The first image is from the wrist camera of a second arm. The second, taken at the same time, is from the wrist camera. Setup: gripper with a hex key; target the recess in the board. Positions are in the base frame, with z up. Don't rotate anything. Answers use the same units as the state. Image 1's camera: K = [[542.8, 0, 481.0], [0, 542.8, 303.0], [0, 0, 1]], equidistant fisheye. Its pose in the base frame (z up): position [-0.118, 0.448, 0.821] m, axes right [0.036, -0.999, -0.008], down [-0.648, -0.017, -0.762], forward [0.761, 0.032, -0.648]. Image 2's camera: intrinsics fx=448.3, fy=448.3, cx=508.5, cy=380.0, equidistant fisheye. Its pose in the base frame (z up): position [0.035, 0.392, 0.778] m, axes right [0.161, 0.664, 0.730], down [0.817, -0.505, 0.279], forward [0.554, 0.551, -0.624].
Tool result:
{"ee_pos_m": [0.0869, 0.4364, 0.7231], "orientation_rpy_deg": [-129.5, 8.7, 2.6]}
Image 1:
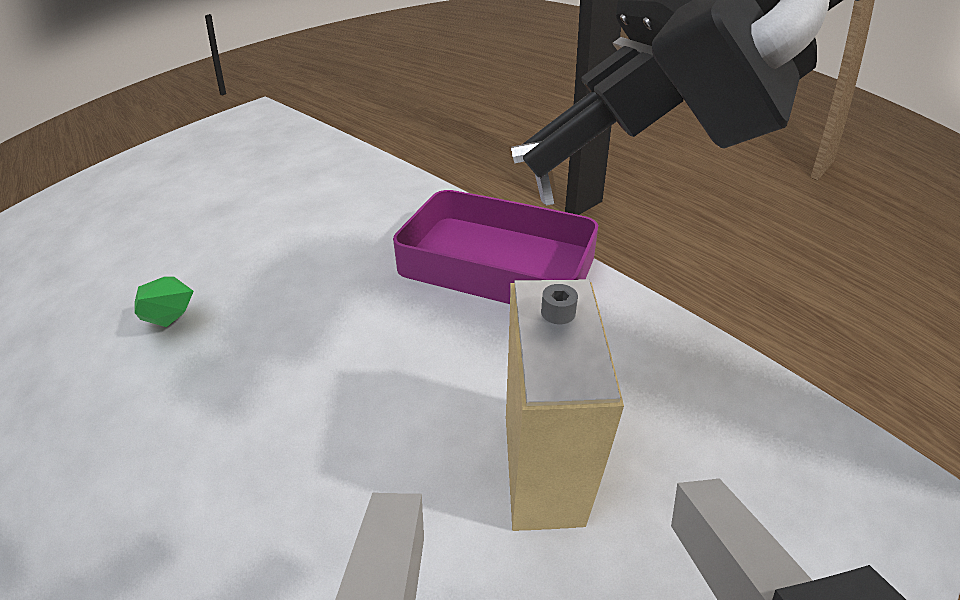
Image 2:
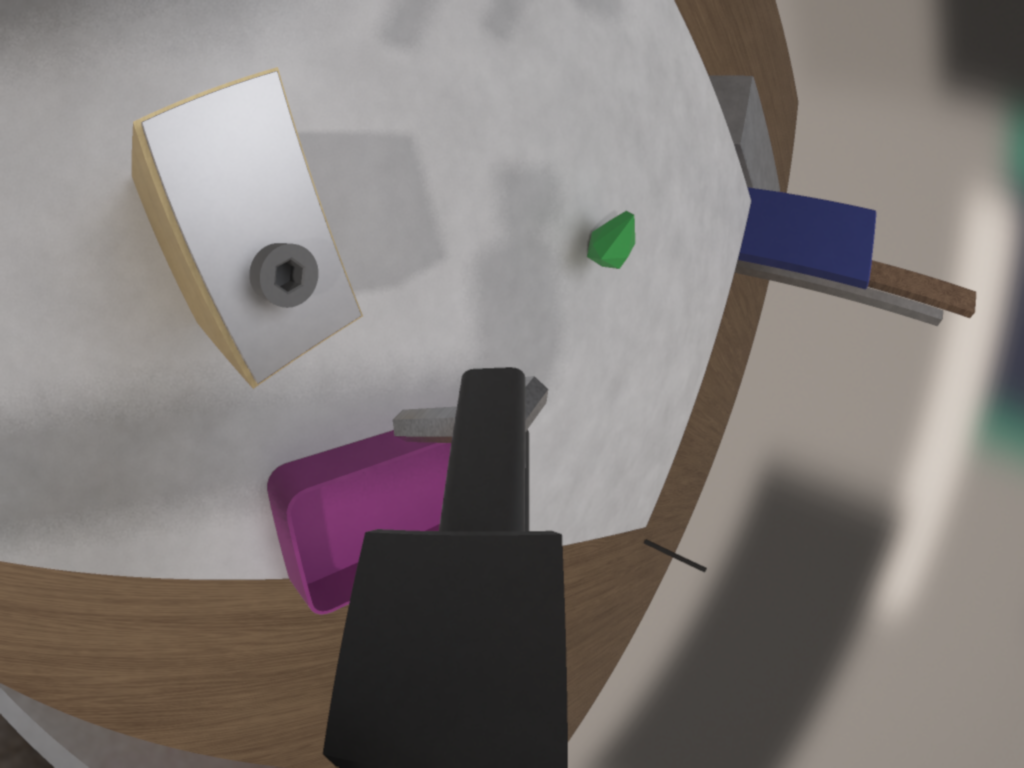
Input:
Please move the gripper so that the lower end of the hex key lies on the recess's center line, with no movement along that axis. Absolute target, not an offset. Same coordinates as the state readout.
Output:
[0.0506, 0.4325, 0.7231]
